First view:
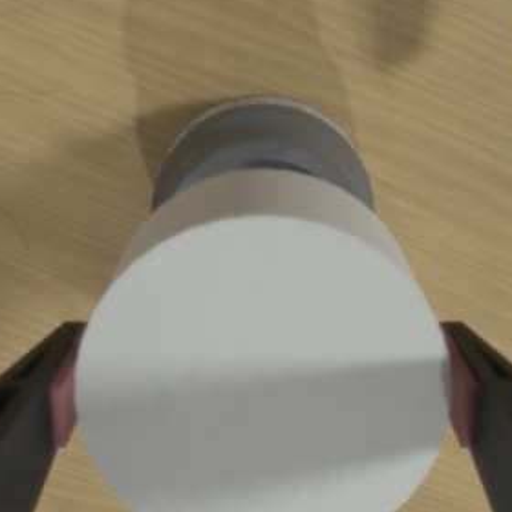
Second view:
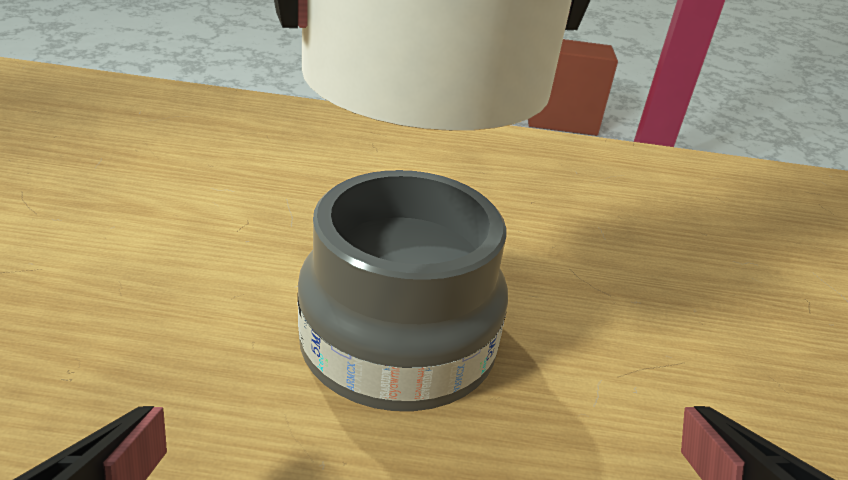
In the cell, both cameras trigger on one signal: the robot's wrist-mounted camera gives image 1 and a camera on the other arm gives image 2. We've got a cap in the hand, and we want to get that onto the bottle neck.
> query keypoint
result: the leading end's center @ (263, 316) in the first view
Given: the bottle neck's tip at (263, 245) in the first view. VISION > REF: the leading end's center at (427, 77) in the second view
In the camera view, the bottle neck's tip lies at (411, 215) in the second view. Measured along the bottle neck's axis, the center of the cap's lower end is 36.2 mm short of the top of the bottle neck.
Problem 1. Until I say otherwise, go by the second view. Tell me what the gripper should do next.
It's lined up and straight, so guide it straight on.
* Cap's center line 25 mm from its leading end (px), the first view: (263, 392)
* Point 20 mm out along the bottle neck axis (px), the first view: (264, 280)
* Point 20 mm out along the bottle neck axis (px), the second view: (418, 143)
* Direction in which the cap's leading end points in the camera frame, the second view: [-0.10, 0.82, 0.57]
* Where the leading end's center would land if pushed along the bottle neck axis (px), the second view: (412, 215)
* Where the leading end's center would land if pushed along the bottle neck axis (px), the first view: (261, 245)
